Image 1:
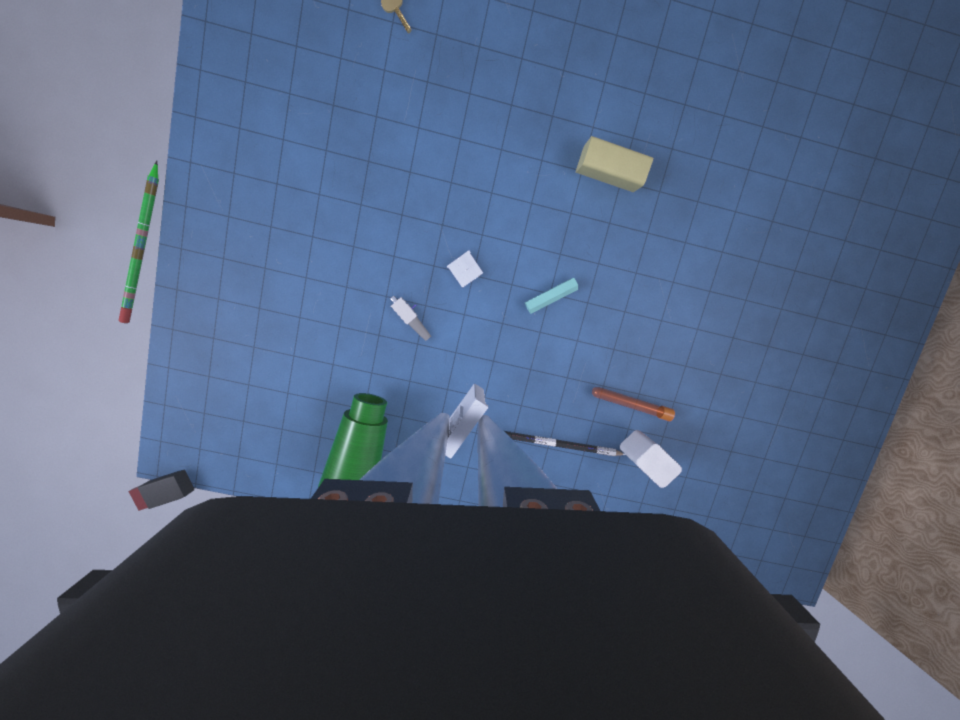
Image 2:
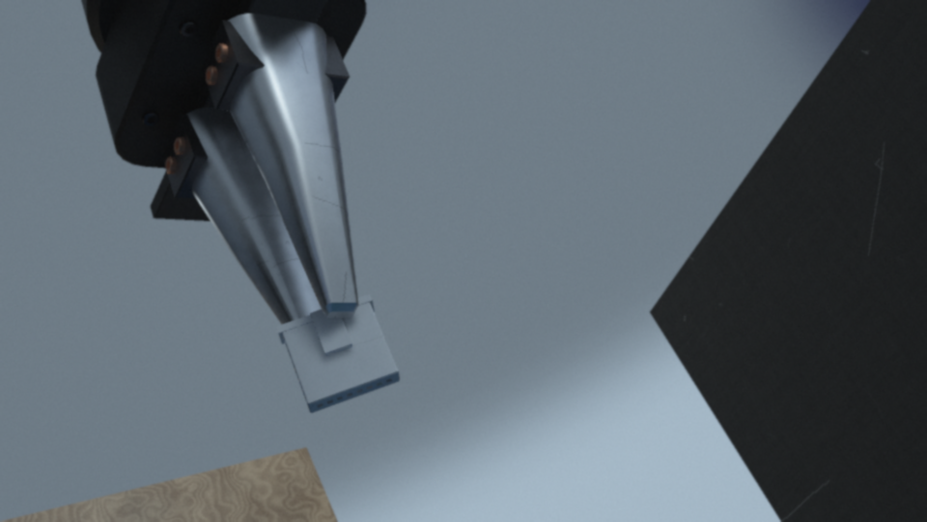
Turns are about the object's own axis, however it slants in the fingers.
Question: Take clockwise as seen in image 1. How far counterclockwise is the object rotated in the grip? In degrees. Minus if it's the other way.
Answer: -31
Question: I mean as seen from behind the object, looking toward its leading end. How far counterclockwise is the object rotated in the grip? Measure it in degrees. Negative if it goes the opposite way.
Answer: -31
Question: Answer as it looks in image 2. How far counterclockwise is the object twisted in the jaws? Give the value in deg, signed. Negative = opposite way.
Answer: 31
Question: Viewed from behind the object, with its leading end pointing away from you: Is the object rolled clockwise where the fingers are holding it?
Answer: yes
